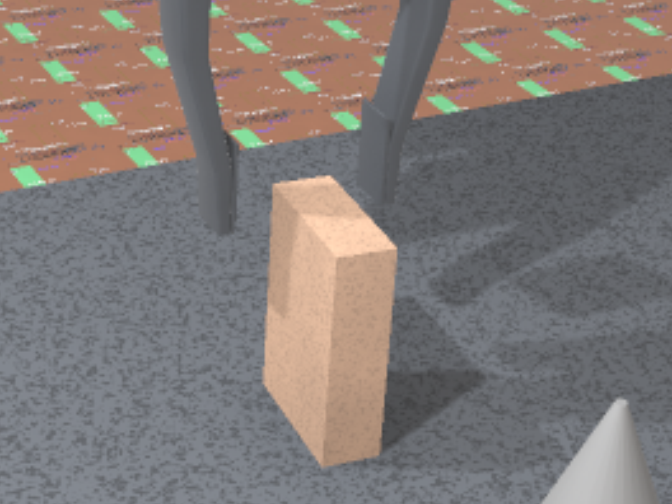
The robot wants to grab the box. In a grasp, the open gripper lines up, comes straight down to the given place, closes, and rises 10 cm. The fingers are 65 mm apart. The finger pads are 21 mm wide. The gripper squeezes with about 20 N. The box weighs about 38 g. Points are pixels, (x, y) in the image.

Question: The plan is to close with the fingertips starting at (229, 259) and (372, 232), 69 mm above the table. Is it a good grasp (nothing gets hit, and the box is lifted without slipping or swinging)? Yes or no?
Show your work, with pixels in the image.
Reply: Way in: clear.
The fingers overlap it by 27 mm from their tips.
Width at the pads: 25 mm
Once gripped, the pads press on it head-on.
Weight: about 38 g
Center of mass: (326, 319), 26 mm horizontally from the middle of where it's gripped
The pads can hold that.
Answer: Yes
